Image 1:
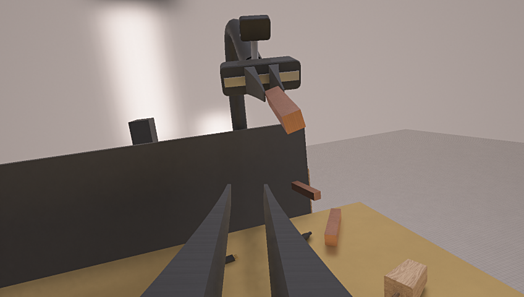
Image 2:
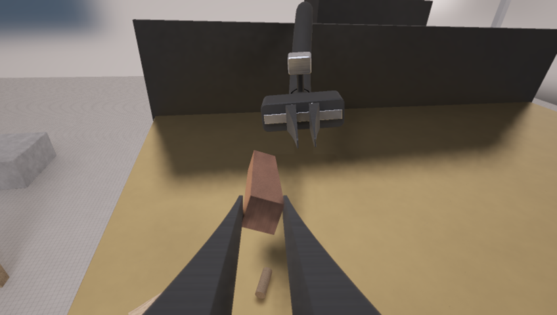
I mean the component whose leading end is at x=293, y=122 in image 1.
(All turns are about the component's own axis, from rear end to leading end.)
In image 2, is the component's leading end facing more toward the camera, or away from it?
away
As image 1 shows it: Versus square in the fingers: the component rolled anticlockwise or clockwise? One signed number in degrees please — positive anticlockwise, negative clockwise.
+16.3
